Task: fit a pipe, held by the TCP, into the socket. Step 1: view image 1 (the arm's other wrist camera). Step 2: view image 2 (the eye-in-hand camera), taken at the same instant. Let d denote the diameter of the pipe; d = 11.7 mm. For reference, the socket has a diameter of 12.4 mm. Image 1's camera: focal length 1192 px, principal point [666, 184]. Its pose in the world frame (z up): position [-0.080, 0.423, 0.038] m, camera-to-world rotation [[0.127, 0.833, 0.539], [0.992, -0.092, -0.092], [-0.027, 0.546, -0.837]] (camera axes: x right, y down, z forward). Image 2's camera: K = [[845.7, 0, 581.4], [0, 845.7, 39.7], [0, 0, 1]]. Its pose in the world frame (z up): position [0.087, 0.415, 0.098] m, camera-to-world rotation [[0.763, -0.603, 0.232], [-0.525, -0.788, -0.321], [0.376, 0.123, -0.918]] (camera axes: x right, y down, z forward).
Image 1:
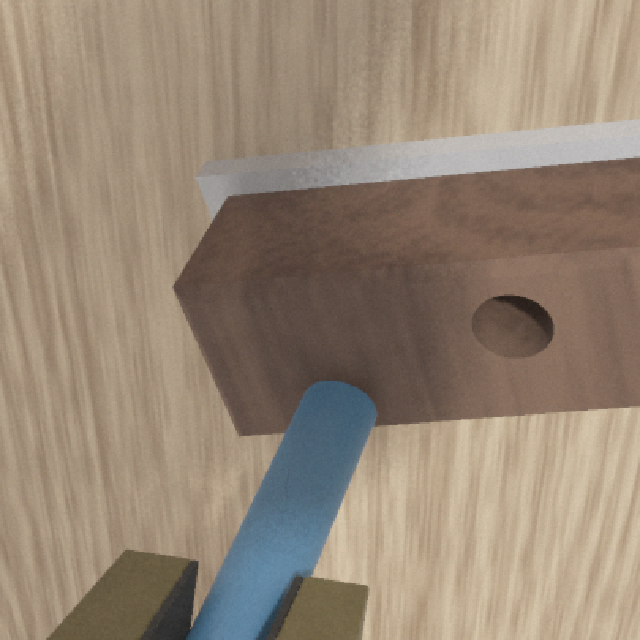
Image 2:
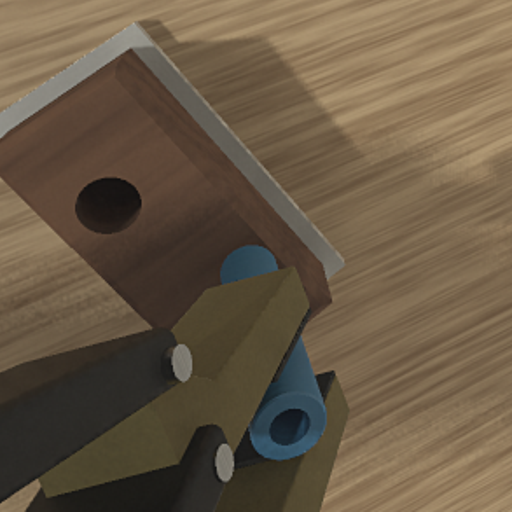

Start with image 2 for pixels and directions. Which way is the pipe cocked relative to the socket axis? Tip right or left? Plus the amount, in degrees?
5 degrees left

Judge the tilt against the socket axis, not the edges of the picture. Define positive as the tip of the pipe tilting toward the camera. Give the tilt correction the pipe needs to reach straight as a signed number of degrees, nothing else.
-2

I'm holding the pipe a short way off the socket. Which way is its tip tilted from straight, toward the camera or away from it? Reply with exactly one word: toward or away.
toward

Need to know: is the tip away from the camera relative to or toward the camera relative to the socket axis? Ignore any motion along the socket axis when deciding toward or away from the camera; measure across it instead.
away

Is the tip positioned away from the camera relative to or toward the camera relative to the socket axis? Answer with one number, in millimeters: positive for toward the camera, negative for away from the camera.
-11.9

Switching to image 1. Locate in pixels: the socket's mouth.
[512, 327]

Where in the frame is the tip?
[339, 407]

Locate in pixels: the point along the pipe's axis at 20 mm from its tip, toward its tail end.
[294, 510]

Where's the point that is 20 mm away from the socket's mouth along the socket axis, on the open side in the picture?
[493, 422]

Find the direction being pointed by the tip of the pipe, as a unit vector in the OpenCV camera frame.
[0.11, -0.59, 0.80]

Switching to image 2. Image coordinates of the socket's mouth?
[108, 205]

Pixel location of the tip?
[248, 270]

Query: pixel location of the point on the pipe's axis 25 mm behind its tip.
[262, 321]

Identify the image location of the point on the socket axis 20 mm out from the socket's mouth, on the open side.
[94, 237]

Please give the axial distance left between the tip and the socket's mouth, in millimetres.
1.7

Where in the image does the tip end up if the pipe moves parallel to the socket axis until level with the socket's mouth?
[248, 267]

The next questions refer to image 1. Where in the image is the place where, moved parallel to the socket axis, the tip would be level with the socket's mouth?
[342, 400]

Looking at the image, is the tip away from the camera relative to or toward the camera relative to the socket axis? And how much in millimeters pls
23.6 mm away

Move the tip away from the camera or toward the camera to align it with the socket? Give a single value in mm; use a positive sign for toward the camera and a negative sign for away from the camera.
23.6
